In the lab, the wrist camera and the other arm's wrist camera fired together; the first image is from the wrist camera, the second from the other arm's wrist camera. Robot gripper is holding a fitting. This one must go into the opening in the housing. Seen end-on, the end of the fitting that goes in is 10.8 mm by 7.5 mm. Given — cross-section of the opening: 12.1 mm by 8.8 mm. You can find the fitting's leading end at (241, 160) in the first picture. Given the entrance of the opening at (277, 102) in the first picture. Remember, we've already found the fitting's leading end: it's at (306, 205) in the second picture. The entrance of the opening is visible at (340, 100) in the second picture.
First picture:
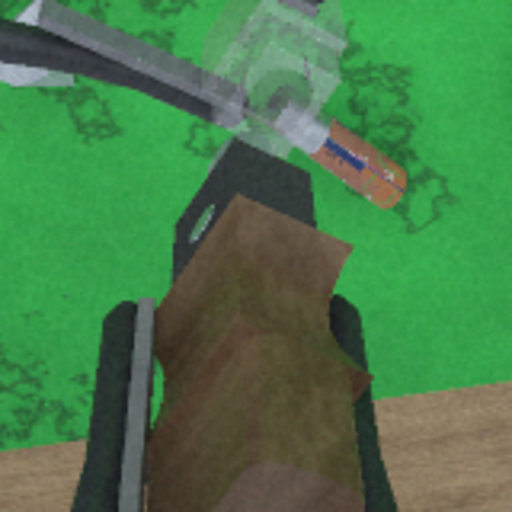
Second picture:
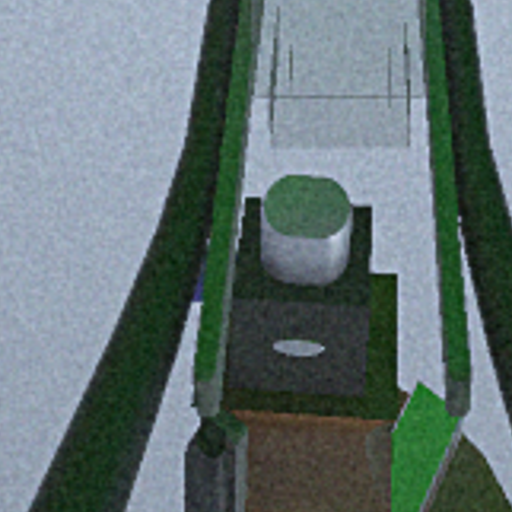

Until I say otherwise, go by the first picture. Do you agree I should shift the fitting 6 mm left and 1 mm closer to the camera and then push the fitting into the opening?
Not yet. That move goes the wrong way. Tilt the fitting's tail end 3° closer to the camera, pivoting on its leading end. Shift the fitting 6 mm right and 1 mm closer to the camera. Then push it straight in.

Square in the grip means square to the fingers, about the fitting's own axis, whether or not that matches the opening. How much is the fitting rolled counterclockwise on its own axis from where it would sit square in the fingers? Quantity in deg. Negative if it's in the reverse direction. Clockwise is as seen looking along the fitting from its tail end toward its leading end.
-31

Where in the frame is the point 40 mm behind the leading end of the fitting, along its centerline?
(247, 456)

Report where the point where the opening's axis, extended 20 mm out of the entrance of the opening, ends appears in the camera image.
(284, 200)

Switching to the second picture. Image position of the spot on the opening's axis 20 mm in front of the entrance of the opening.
(341, 233)

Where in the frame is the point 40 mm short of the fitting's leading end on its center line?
(295, 444)

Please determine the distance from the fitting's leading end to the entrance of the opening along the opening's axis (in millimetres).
11 mm

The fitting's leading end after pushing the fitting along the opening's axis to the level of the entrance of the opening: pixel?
(305, 131)

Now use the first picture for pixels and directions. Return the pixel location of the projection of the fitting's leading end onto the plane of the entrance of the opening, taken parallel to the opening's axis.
(240, 111)
